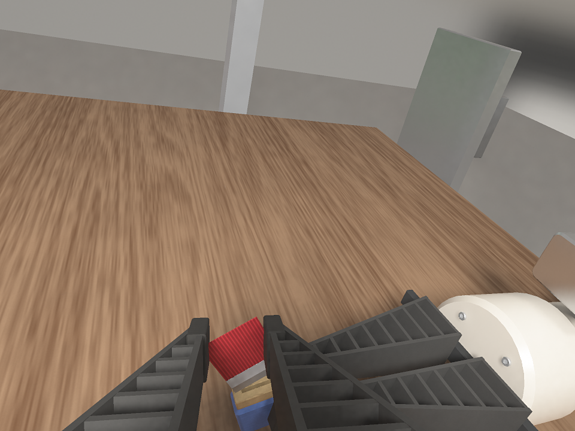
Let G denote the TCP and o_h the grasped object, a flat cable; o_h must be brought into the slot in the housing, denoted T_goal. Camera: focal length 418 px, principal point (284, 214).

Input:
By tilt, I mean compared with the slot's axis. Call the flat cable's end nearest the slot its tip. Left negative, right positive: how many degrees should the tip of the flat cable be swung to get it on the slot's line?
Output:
-12°
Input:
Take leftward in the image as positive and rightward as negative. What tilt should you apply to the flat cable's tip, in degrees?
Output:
12°
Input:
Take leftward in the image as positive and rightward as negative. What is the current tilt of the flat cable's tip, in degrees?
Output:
-12°
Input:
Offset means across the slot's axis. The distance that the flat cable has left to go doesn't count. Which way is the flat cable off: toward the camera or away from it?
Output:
Toward the camera, 1.2 mm.
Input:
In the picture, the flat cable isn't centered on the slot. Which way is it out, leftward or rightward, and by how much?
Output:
Leftward, 3.3 mm
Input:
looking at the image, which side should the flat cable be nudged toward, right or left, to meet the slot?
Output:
right
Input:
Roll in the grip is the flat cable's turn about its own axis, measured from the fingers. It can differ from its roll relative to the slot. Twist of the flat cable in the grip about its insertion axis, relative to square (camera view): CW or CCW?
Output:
CCW
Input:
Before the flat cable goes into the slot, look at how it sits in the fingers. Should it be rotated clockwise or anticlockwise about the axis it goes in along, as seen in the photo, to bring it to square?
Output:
It should be rotated clockwise.
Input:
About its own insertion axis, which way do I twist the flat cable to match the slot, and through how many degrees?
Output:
Clockwise, through 3 degrees.
